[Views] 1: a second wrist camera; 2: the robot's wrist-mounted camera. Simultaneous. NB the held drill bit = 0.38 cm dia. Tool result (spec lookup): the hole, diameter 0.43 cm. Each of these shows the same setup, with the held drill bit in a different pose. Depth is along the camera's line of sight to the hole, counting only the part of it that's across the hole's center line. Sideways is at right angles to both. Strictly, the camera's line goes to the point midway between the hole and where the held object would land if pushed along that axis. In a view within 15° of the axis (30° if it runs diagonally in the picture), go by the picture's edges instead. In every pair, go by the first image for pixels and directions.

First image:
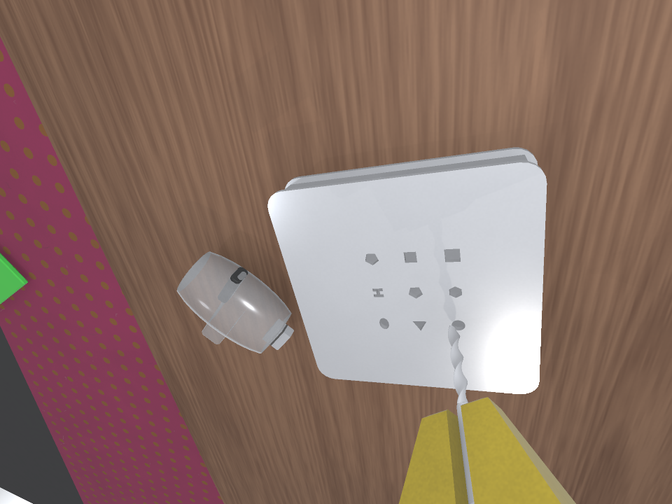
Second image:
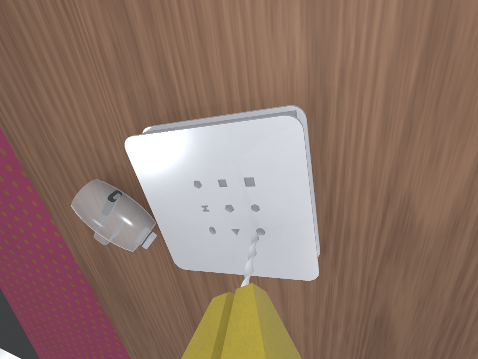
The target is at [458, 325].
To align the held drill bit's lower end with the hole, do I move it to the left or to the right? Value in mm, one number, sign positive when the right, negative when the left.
1.7

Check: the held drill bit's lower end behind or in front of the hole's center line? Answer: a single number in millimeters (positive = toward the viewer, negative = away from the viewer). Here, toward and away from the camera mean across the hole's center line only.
0.3

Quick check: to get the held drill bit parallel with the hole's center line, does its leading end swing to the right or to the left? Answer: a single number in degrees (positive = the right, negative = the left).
7

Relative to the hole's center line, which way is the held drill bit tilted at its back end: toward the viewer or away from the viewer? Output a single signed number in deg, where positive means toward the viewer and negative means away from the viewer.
1
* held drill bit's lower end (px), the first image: [452, 329]

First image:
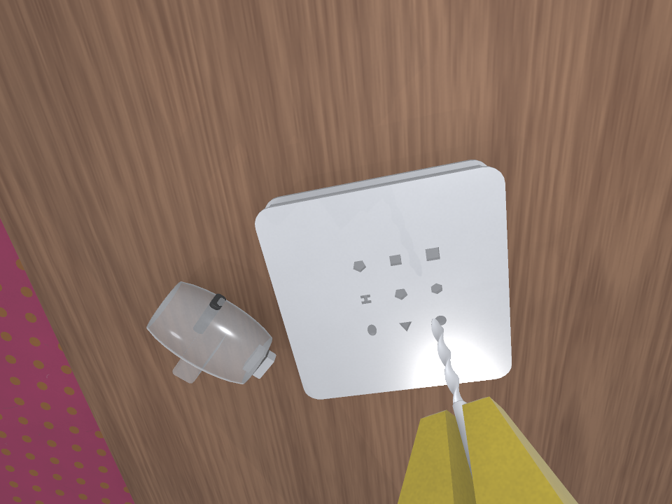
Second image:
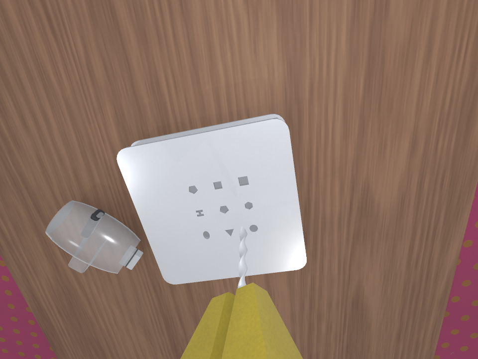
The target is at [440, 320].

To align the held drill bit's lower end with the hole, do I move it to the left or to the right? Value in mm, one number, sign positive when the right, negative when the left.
1.8

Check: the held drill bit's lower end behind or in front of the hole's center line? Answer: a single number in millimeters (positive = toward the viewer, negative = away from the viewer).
8.5

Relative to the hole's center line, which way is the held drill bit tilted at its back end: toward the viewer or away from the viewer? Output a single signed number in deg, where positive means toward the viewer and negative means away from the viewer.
-11
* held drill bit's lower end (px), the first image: [435, 322]

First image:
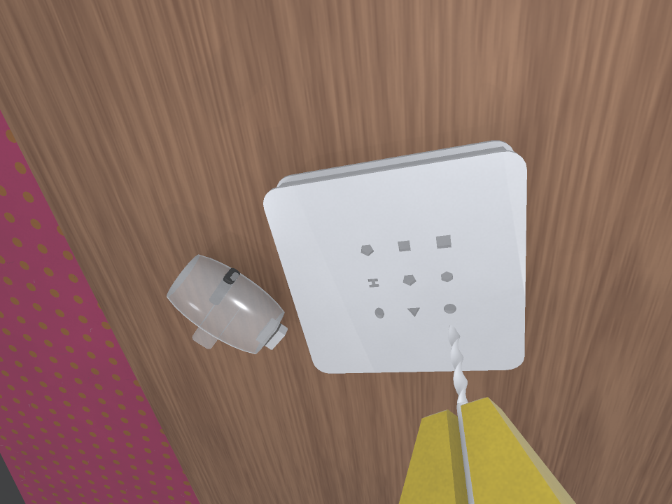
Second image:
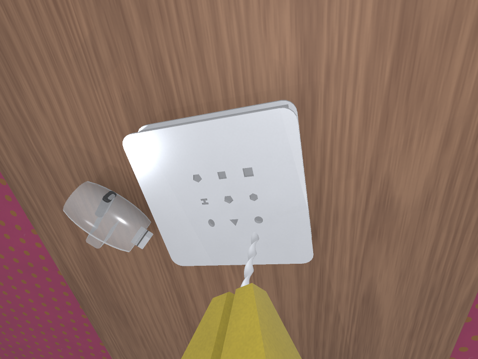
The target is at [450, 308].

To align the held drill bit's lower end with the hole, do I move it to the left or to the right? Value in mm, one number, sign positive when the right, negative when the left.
0.0

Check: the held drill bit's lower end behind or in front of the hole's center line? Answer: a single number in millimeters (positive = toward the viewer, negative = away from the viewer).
0.0

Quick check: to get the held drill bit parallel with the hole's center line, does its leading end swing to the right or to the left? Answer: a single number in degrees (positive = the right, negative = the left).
0

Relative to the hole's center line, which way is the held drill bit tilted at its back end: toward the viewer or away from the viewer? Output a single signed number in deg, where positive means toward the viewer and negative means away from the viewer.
0
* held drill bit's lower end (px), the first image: [452, 329]

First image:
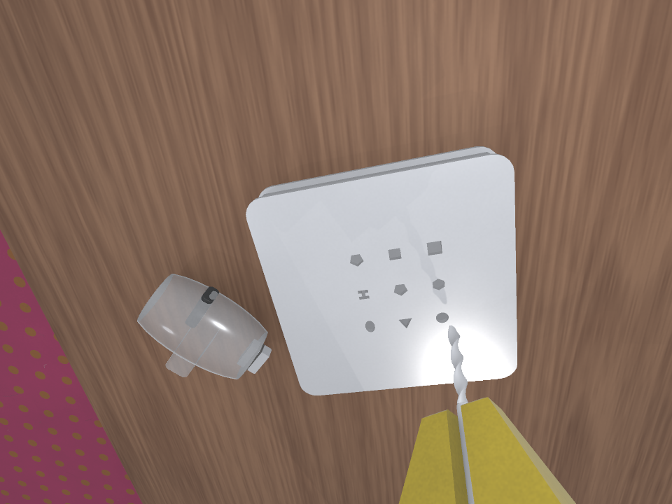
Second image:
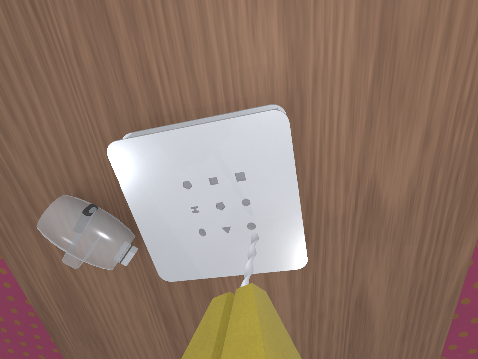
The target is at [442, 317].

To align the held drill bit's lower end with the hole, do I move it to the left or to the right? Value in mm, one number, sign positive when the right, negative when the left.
-2.2

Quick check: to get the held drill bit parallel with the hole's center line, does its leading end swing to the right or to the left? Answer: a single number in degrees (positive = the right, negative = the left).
-7

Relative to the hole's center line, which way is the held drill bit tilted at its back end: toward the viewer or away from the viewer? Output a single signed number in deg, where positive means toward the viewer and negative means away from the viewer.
-2
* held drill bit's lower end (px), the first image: [452, 329]
